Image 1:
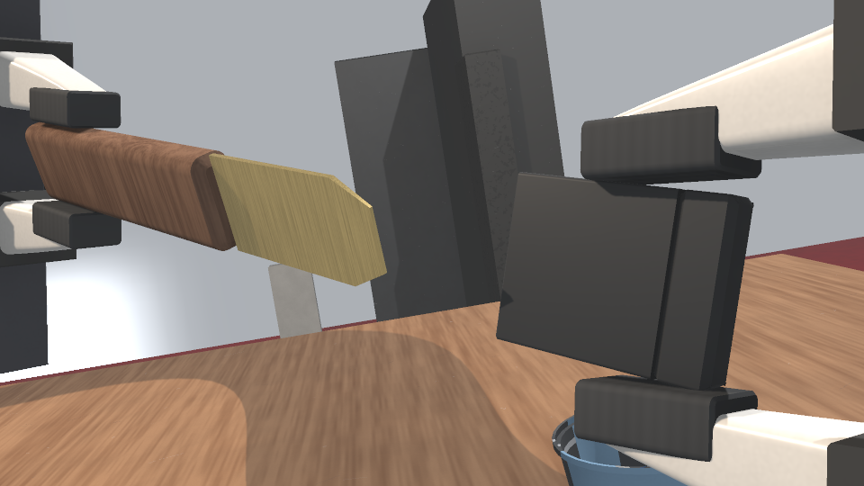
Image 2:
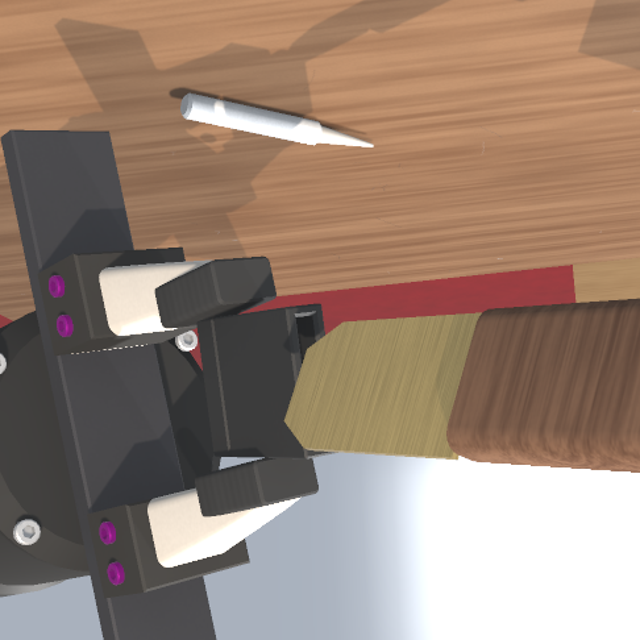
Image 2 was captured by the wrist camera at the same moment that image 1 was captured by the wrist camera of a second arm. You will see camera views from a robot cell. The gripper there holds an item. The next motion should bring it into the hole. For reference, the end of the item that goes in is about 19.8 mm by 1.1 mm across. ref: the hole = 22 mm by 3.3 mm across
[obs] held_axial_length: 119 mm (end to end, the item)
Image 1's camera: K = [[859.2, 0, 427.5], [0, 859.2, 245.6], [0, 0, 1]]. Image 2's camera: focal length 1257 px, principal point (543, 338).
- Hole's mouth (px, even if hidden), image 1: (518, 256)
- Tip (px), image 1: (378, 240)
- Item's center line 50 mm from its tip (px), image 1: (202, 197)
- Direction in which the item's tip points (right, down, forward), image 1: [0.73, 0.17, -0.66]
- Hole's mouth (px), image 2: (314, 380)
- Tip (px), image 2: (297, 385)
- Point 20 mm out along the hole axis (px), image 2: (381, 376)
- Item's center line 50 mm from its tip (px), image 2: (518, 384)
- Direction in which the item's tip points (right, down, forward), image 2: [-0.69, 0.03, 0.72]
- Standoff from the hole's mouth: 17.2 mm
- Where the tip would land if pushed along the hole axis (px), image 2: (242, 388)
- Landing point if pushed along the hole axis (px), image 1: (464, 257)
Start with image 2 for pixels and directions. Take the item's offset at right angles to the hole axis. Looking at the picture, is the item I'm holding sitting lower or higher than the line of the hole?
lower
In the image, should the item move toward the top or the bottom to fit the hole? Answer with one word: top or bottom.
top
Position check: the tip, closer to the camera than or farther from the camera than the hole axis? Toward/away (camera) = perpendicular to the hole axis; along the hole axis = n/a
Closer
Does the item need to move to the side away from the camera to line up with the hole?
Yes
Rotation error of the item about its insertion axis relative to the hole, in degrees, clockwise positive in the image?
+28
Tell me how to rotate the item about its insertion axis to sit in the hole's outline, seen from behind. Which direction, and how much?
Counterclockwise, 28 degrees
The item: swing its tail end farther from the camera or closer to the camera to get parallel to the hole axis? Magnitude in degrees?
Closer, 2 degrees
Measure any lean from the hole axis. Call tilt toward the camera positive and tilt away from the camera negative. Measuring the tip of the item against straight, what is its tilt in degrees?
+2°
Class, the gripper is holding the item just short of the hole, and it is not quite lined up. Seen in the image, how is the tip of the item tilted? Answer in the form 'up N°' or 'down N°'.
up 2°
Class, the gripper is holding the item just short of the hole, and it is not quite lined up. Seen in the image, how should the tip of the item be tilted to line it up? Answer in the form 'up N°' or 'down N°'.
down 2°
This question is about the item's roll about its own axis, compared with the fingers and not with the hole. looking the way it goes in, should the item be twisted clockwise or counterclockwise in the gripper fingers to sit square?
counterclockwise
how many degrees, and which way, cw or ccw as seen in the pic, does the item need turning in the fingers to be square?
20° ccw
